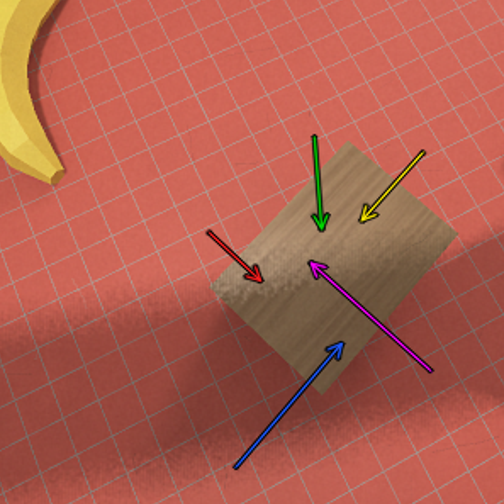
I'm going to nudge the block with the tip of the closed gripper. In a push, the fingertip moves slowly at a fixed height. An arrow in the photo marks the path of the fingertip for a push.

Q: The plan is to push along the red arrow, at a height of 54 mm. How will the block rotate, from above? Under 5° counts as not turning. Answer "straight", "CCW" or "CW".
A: CCW
